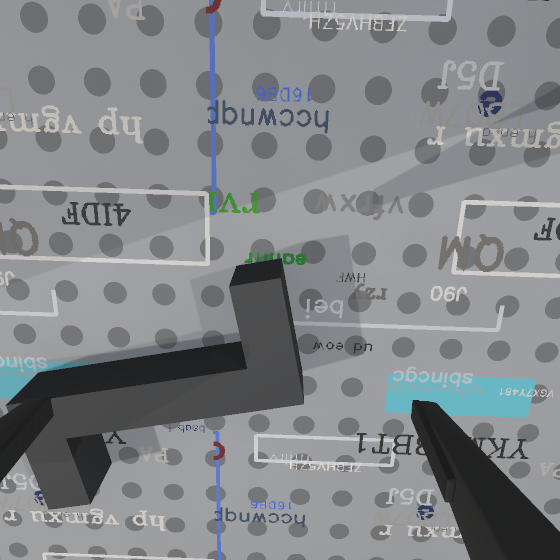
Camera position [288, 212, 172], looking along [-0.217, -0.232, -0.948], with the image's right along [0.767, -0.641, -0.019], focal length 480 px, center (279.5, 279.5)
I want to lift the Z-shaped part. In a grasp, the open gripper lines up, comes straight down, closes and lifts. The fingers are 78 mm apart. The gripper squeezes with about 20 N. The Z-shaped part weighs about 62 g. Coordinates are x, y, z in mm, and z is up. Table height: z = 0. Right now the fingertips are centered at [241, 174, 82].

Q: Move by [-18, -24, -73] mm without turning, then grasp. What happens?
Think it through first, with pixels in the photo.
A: Open fingertips: [157, 366] and [362, 367]
Their height above the table: 9 mm
Way in: a finger hits the Z-shaped part at [144, 391].
Answer: A finger hits the Z-shaped part on the way in.
